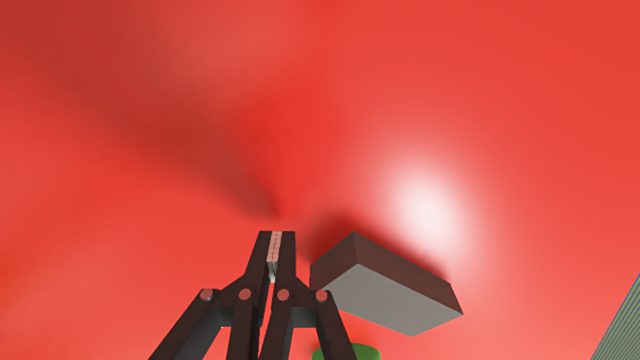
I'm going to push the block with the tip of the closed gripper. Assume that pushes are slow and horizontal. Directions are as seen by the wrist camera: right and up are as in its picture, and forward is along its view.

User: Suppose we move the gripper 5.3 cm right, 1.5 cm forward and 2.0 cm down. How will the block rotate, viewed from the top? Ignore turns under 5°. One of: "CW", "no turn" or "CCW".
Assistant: CW

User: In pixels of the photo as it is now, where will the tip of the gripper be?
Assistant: (372, 269)

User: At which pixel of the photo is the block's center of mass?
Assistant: (385, 290)

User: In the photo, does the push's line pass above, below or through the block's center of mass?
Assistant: Above it

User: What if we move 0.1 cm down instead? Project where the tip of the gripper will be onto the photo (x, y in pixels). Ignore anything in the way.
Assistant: (278, 245)

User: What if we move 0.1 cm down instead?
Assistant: (278, 243)
